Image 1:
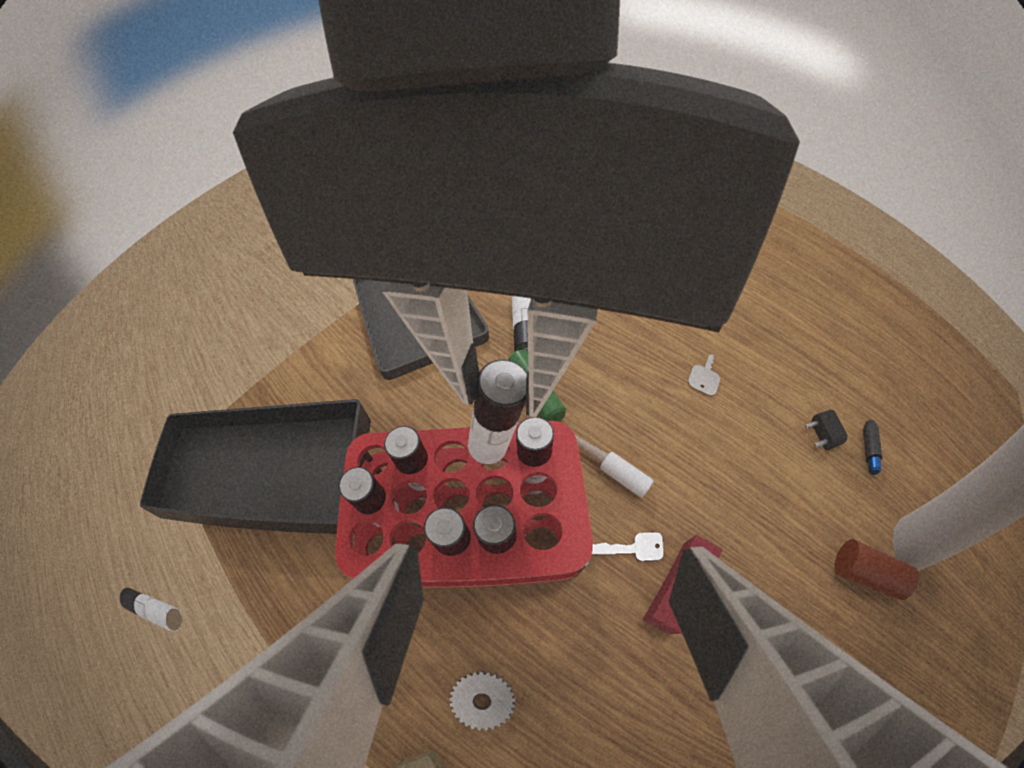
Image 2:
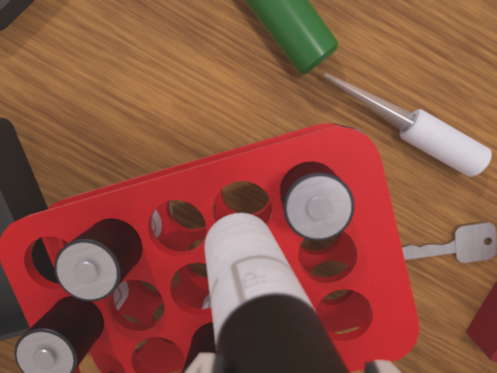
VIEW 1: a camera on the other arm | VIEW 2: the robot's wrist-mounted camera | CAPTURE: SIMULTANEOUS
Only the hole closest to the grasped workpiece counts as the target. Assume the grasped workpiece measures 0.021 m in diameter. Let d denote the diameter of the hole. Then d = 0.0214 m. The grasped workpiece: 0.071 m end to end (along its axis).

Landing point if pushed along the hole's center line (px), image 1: (490, 461)
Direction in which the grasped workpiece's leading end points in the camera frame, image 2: [-0.17, -0.26, 0.95]
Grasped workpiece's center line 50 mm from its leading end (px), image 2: (276, 359)
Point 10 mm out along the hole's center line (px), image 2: (240, 218)
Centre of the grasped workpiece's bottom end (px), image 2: (238, 244)
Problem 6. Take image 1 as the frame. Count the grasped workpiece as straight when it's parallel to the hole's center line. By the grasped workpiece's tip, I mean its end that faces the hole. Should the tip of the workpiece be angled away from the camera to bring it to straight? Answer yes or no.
no
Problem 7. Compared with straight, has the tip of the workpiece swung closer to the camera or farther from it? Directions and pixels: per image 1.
farther
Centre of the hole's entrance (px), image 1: (492, 453)
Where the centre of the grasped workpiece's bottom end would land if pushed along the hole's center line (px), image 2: (242, 224)
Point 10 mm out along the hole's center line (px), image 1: (491, 445)
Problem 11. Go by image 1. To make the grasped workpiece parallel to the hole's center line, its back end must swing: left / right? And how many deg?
Left, 9°
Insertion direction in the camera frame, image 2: [0.03, -0.20, 0.98]
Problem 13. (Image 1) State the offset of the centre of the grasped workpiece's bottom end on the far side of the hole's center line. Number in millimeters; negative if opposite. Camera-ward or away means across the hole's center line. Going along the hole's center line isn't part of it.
-4.9
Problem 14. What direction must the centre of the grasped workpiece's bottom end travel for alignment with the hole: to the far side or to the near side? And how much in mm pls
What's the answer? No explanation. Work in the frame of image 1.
Far side, 4.9 mm
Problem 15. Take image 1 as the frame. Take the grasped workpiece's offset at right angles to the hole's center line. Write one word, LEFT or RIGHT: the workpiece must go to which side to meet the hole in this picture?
RIGHT
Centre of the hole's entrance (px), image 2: (242, 210)
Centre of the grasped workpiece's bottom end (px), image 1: (487, 445)
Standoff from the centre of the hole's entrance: 20.2 mm
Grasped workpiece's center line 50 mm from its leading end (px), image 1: (498, 404)
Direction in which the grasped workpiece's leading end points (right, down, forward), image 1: [-0.15, 0.49, 0.86]
